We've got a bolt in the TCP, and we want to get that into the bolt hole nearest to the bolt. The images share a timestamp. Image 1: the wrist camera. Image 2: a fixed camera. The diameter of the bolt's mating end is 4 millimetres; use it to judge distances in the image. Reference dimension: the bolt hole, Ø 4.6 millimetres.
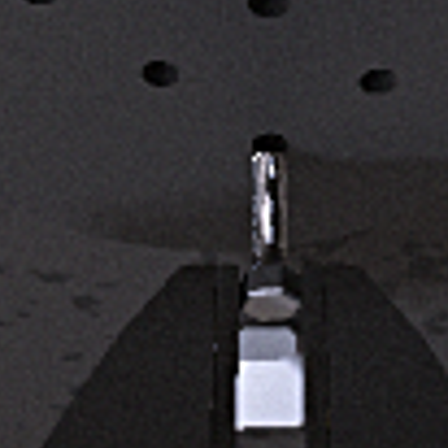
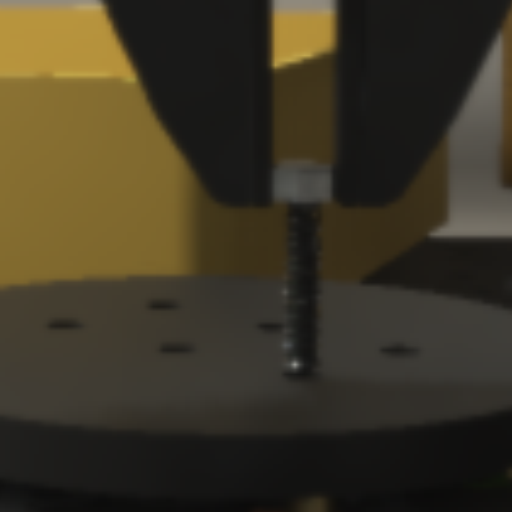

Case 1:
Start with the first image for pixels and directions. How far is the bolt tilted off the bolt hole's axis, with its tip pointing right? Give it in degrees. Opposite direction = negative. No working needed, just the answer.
-1
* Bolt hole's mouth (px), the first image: (270, 144)
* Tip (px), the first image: (268, 160)
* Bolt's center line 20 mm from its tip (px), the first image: (270, 296)
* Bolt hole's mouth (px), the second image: (303, 375)
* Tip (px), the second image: (302, 365)
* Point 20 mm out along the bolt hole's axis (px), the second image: (303, 189)
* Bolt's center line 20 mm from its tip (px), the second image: (304, 178)
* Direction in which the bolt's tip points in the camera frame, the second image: [-0.01, 1.00, 0.02]
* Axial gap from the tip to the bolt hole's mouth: 1 mm
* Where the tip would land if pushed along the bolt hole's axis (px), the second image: (302, 378)
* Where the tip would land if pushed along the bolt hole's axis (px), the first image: (268, 152)
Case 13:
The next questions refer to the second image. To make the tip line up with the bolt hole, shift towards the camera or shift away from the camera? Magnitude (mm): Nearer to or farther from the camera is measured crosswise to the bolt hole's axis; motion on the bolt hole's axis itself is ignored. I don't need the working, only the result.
Away, 1 mm
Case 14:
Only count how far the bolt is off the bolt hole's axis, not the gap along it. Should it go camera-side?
No.
